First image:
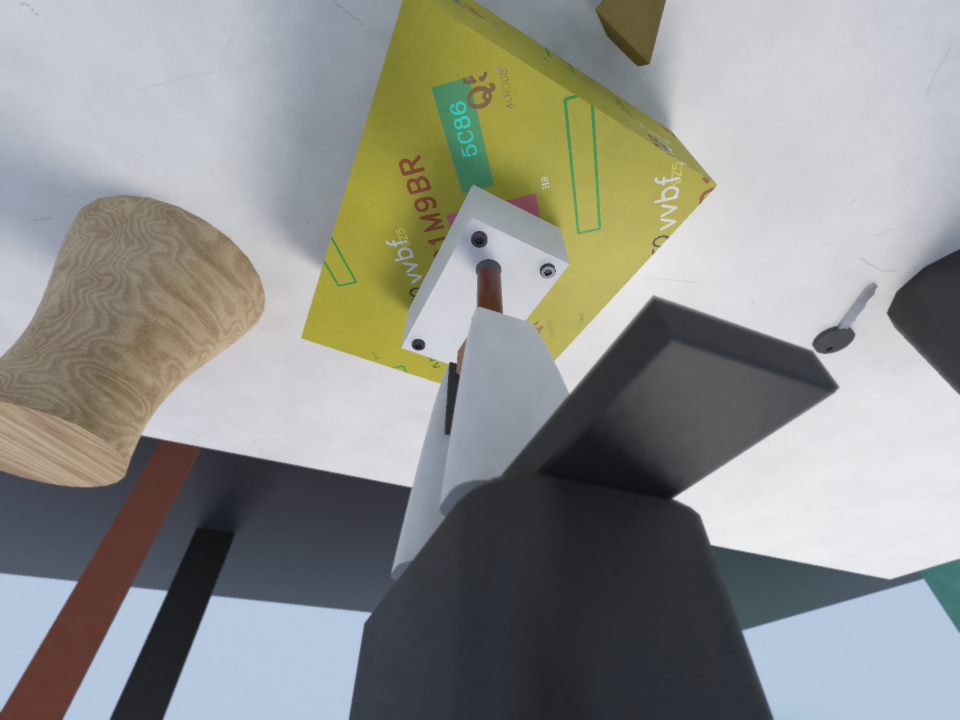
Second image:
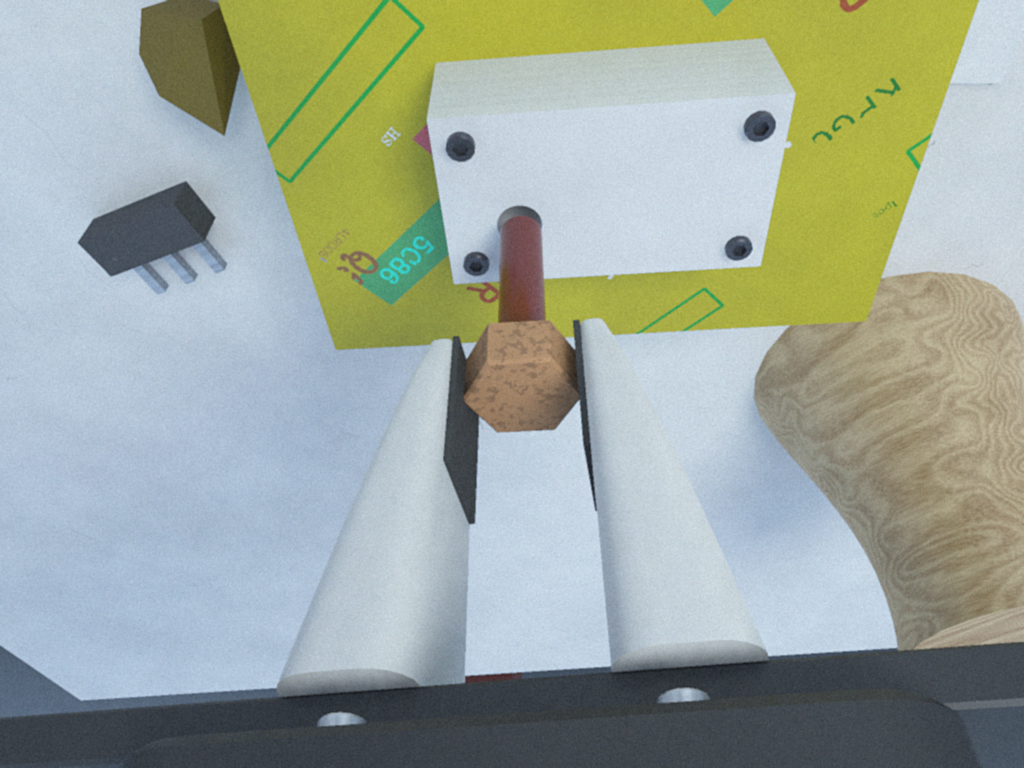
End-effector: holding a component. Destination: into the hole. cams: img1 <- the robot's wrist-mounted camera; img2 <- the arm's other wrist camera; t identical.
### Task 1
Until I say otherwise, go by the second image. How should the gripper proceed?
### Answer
It's lined up and straight, so guide it straight in.
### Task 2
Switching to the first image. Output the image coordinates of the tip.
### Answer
[488, 277]
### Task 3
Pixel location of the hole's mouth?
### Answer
[488, 270]
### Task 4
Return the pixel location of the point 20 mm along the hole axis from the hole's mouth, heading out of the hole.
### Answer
[489, 306]
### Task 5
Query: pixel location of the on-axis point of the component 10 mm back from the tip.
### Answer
[489, 294]
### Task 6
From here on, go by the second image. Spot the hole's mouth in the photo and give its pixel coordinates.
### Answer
[519, 225]
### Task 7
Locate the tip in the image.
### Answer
[521, 233]
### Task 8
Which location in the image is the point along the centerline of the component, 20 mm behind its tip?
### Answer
[521, 298]
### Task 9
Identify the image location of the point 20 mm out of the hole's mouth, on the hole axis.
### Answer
[520, 287]
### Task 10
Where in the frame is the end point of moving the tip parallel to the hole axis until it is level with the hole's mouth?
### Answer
[520, 223]
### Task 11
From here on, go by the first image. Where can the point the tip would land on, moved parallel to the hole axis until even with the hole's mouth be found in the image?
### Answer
[488, 271]
